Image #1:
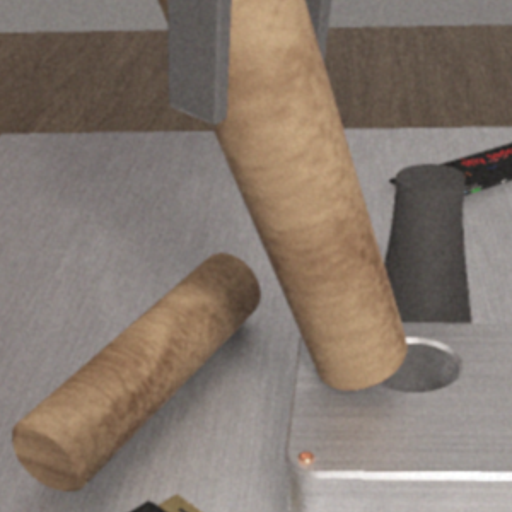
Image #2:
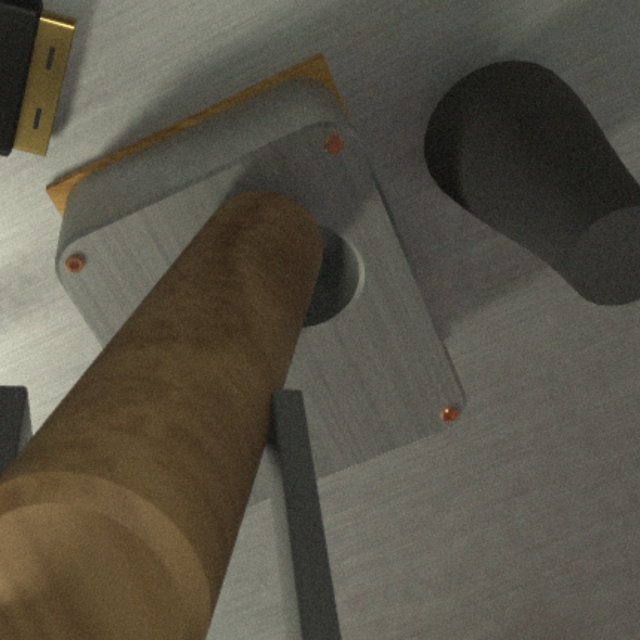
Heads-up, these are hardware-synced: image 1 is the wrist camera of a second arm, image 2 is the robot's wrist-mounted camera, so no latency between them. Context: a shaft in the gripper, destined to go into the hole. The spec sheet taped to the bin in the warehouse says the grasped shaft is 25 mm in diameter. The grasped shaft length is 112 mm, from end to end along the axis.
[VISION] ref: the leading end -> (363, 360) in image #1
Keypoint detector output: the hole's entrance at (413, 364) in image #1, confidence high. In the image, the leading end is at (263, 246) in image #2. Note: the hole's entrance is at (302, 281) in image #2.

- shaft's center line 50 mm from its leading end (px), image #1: (302, 194)
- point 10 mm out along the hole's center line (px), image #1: (414, 331)
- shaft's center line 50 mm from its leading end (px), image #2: (213, 339)
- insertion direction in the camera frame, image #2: [-0.04, -0.48, 0.87]
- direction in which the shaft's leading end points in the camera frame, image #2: [0.24, -0.32, 0.91]
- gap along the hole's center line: 3.5 mm
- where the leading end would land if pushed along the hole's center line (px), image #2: (261, 239)
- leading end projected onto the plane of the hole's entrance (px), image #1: (363, 372)
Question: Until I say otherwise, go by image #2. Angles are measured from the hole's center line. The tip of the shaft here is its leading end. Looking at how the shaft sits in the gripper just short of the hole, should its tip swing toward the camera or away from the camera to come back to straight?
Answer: Its tip should swing 14° toward the camera.
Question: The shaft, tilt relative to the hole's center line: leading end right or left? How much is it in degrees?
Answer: right, 12°
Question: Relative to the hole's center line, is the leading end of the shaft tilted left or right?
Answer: right
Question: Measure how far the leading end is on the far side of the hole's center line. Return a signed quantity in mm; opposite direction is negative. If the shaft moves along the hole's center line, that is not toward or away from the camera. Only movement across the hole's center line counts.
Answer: -12.7
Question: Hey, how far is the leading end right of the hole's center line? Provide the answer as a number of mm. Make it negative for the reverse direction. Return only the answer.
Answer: -5.9
